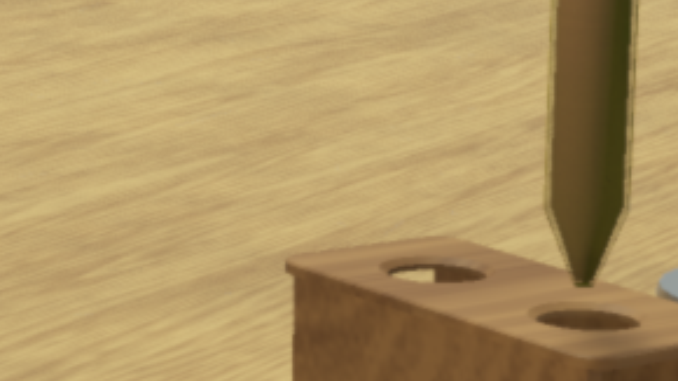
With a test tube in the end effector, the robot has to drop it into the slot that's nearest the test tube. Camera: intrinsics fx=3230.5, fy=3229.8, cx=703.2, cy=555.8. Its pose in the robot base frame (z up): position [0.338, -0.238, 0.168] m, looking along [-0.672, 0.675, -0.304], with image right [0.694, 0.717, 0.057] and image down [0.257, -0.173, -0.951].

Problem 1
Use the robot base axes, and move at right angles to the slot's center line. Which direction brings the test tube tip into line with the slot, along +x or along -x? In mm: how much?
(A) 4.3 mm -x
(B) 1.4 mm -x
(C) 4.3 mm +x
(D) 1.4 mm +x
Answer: A
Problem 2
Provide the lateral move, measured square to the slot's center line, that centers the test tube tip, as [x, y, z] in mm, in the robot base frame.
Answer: [-4.3, 5.3, 0.0]
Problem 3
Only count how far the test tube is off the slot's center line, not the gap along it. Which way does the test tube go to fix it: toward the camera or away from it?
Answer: Away from the camera, 6.8 mm.
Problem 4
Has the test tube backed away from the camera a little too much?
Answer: No
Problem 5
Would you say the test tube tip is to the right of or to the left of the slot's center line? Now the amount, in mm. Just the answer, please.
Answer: 1.0 mm left
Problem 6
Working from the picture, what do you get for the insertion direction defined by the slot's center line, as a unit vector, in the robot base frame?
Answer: [0.00, 0.00, -1.00]
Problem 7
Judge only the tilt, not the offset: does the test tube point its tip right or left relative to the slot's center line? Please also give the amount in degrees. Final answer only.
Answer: 0 deg
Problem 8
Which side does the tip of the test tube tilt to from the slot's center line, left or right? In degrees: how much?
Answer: 0 deg
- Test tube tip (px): (583, 285)
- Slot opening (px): (588, 315)
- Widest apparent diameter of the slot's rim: 104 px
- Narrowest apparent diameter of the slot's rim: 25 px
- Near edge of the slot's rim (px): (587, 328)
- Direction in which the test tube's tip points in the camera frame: [-0.05, 0.94, 0.33]
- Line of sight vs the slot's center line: 76 deg
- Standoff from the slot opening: 6.5 mm
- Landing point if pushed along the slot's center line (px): (581, 325)
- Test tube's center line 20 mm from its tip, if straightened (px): (589, 158)
